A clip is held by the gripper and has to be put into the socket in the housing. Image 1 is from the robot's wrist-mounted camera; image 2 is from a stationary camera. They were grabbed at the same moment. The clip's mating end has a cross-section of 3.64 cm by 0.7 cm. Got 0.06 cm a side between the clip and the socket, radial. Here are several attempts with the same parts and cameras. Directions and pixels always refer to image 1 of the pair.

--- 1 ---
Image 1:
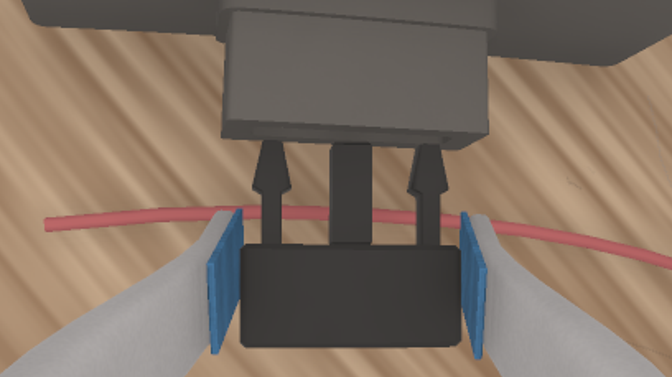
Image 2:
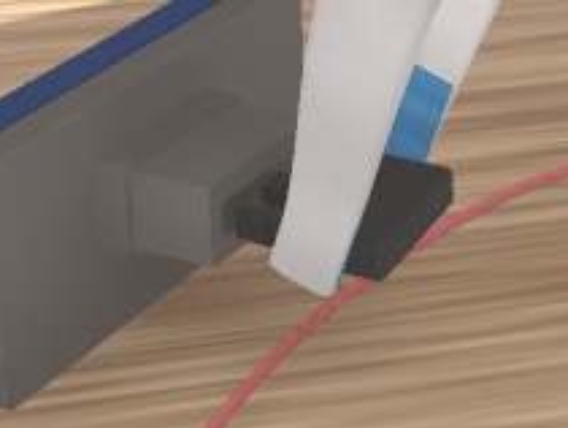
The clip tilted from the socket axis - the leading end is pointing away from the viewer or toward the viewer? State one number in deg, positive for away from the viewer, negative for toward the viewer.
-1
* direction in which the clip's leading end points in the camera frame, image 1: [0.00, -0.99, 0.16]

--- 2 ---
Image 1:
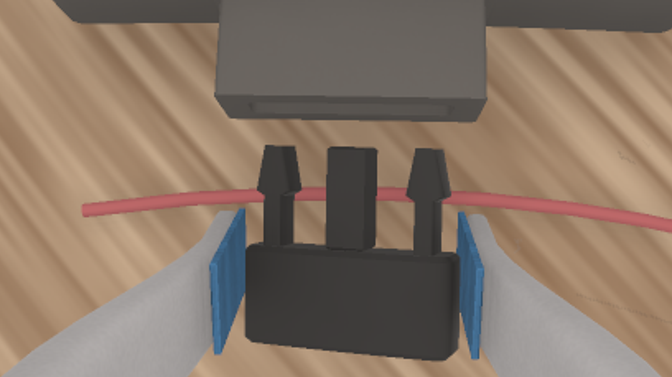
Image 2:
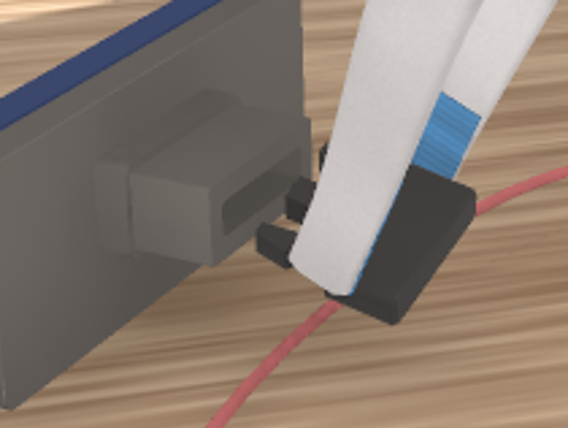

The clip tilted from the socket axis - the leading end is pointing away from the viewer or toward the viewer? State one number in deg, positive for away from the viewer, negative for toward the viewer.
-11
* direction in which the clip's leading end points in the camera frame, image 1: [0.02, -1.00, -0.01]

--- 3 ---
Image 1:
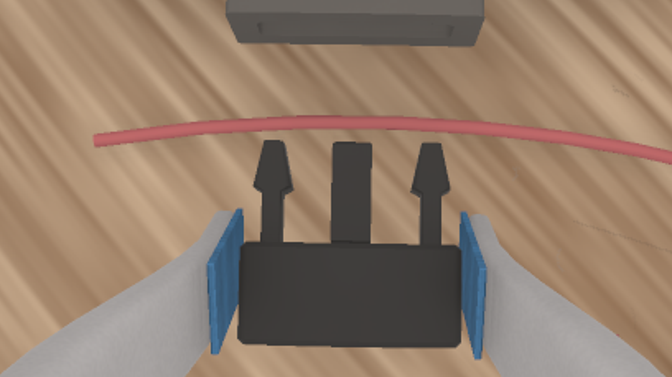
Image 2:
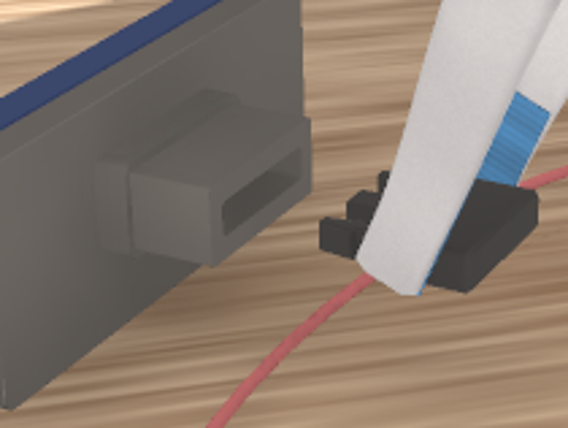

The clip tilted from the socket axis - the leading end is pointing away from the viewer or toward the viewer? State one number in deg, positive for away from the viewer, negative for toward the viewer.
0
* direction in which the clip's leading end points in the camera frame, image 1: [0.01, -0.98, 0.19]
